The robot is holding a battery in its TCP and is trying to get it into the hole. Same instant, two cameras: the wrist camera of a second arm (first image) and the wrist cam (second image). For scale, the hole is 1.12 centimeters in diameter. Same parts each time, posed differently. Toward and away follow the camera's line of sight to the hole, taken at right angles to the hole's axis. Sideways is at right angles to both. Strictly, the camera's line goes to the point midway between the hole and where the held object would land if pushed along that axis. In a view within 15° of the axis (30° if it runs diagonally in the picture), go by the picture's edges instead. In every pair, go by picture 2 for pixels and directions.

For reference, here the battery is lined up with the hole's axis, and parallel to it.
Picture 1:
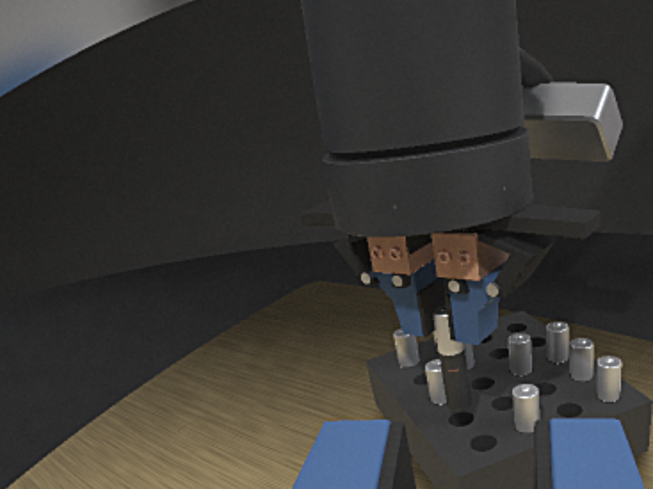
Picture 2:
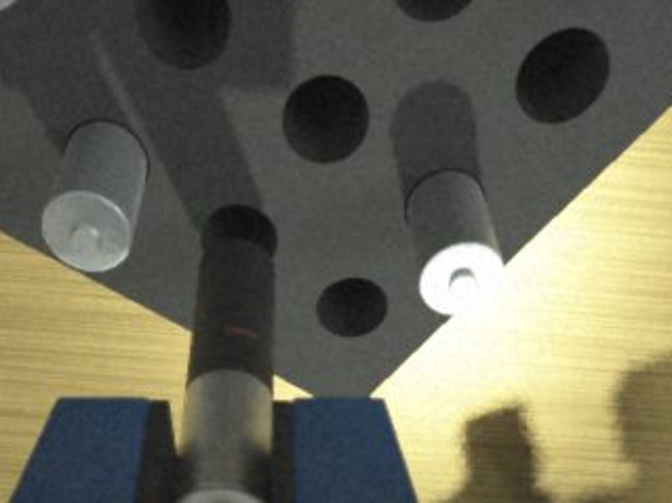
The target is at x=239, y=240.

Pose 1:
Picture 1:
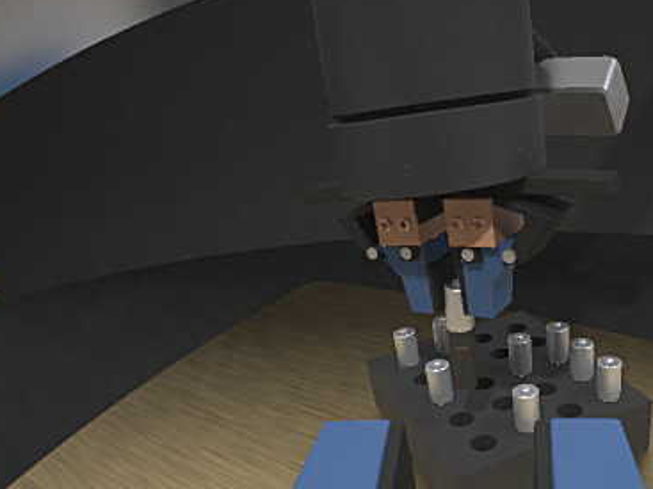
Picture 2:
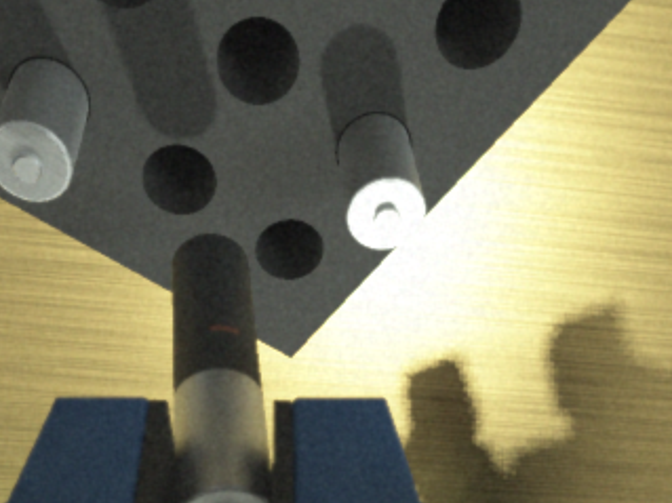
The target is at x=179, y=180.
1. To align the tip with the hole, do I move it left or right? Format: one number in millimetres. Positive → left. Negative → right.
5.2
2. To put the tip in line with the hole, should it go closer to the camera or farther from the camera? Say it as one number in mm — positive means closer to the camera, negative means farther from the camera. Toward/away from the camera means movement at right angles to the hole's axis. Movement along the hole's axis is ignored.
0.7

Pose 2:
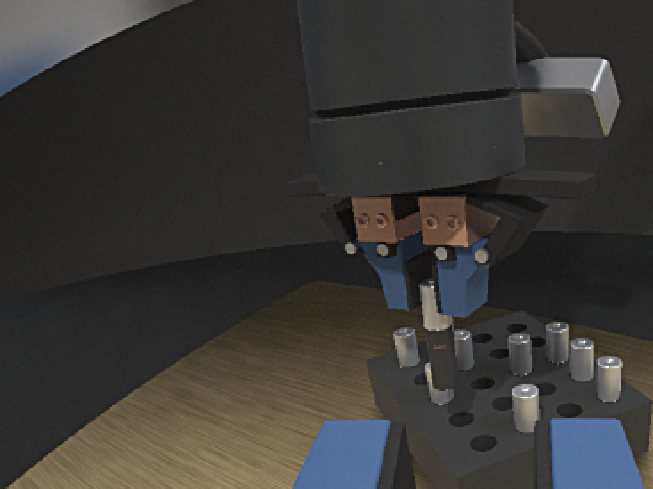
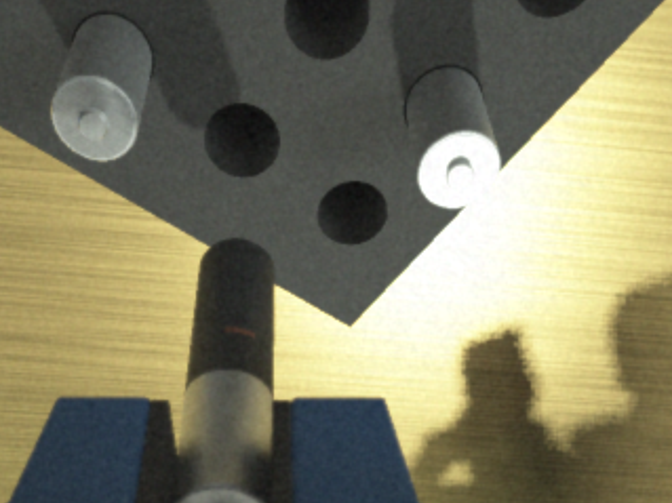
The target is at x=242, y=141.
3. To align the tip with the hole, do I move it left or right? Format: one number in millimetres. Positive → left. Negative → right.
0.5
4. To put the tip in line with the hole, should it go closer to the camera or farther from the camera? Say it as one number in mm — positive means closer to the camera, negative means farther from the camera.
7.0
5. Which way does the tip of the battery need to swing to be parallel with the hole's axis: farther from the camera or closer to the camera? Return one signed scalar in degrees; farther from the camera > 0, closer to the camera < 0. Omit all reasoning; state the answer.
-2

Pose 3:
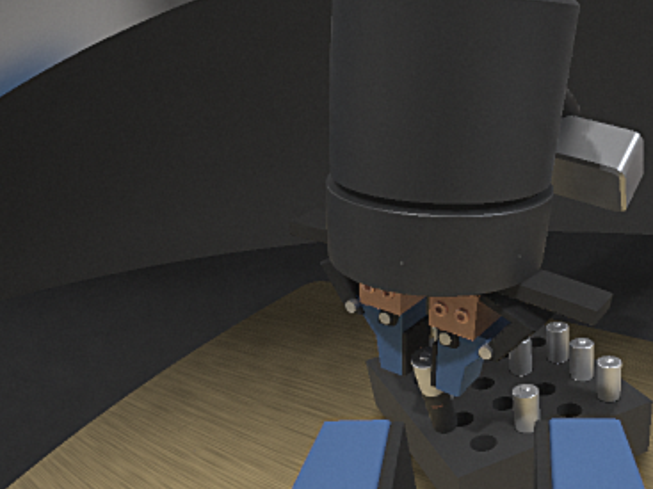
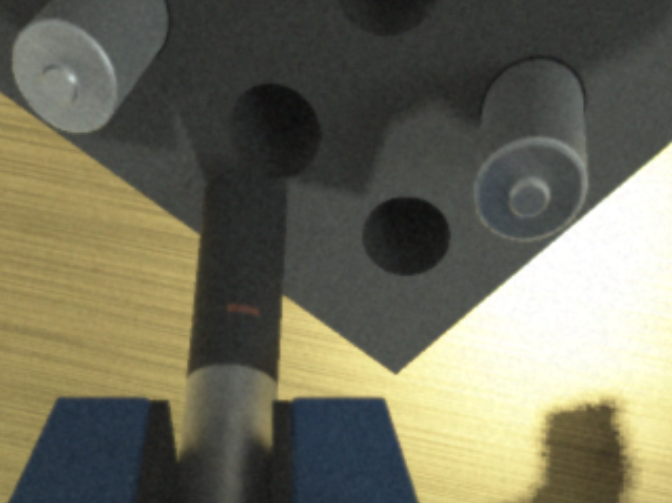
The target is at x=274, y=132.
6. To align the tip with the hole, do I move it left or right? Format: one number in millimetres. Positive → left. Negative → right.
0.0
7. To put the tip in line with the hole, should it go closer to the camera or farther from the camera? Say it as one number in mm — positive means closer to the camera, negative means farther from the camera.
8.3
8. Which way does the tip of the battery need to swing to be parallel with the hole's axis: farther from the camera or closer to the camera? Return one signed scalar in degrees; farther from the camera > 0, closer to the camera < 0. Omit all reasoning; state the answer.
15

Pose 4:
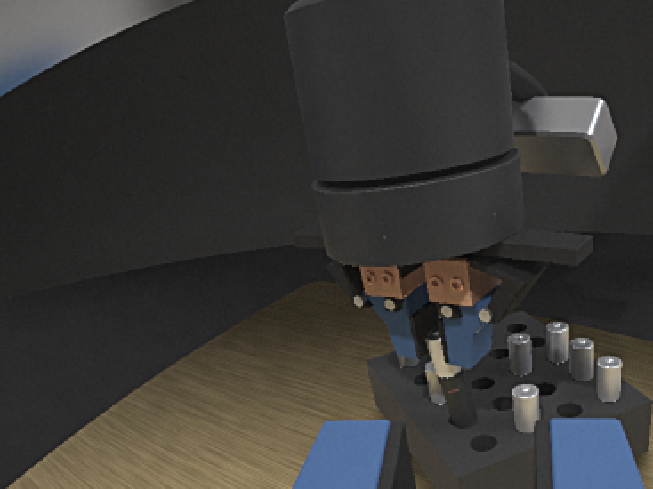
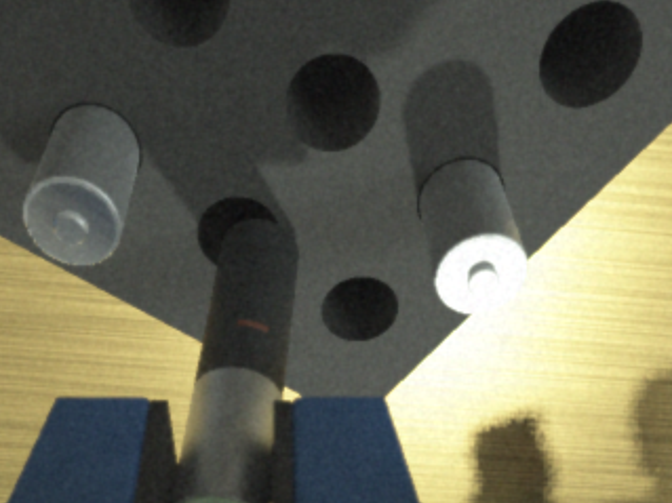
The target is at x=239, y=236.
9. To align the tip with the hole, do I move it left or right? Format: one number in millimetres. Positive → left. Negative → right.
3.0
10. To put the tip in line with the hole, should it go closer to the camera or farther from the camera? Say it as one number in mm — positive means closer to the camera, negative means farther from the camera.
1.4
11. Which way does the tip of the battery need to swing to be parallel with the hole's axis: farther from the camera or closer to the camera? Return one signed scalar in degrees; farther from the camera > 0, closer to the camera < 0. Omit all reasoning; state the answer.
7
